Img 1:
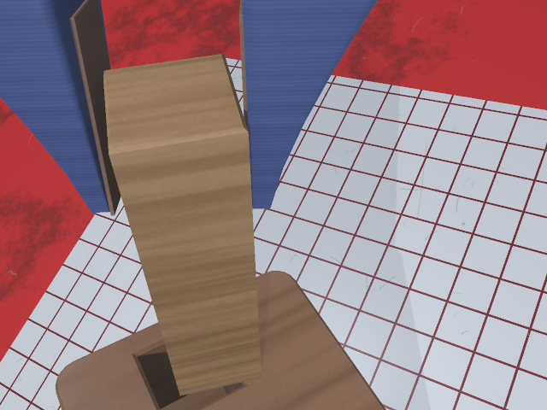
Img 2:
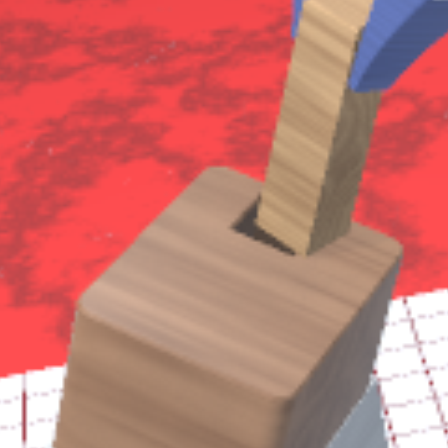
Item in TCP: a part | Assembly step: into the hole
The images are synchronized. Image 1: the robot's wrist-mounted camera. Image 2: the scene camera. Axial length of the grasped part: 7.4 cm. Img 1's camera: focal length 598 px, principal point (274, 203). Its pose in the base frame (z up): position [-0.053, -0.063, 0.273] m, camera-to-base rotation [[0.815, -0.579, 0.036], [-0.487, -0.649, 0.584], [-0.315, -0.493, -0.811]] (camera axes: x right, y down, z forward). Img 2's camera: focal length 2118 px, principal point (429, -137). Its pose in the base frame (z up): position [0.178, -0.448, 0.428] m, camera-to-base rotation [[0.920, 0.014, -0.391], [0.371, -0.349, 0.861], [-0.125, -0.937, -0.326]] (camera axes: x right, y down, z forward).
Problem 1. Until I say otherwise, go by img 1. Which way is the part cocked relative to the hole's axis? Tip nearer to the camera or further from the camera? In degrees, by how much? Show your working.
Tip at (214, 351)
50 mm back along its center line: (190, 210)
If it were straight, that would be at (190, 210)
The difference has a component of 0.0 px further from the camera
At about 4.38 px/mm, that's 0.0 / 4.38 = 0.0 mm
Its tail end leans asin(0.0 / 50) = 0° that way
Answer: 0°
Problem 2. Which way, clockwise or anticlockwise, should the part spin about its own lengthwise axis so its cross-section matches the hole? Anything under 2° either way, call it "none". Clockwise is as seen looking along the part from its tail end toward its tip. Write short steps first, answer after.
Across its tip, its midline runs from (177, 359) to (251, 343)
Matched to the hole, that would run from (180, 368) to (247, 335)
So it's rolled about 16° clockwise
Answer: anticlockwise
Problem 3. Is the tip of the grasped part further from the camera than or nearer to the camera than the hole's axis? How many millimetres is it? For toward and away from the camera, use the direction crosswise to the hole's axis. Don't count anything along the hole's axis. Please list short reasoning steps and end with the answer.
Img 1: tip at (214, 351), hole at (189, 369)
Img 2: tip at (301, 229), hole at (277, 224)
Let g be the gap along the axis, d the offset away from img 1's camera, and s the offset to the right in img 1
s ≈ 6.5 mm
In img 1 it looks 2.2 mm out along the axis: 0.46 g + 0.89 d - 0.04 s = 2.2
In img 2 it looks -0.2 mm out along the axis: 0.8 g + 0.51 d - 0.32 s = -0.2
Solving: g = 0.9 mm, d = 2.3 mm
Answer: 2.3 mm further
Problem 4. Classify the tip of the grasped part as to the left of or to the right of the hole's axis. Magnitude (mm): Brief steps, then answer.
Tip at (214, 351), hole at (189, 369)
Gap along the axis ≈ 0.9 mm
Pushed straight in, it lands at (215, 353)
Its miss has a component of 28.6 px to the right
Scale that way ≈ 4.38 px/mm
Offset = 28.6 / 4.38 = 6.5 mm
Answer: 6.5 mm right
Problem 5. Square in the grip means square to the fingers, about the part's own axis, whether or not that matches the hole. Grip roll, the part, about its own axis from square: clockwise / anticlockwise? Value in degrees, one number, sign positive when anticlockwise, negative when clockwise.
12
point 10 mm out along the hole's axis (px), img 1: (183, 348)
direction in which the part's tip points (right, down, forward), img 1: [0.01, 0.67, 0.75]
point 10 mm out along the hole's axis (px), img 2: (284, 195)
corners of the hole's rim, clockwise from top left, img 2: (262, 194), (322, 220), (293, 254), (232, 227)
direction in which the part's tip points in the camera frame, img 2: [-0.21, 0.87, 0.44]
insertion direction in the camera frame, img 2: [-0.21, 0.87, 0.44]
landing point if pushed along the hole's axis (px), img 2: (301, 232)
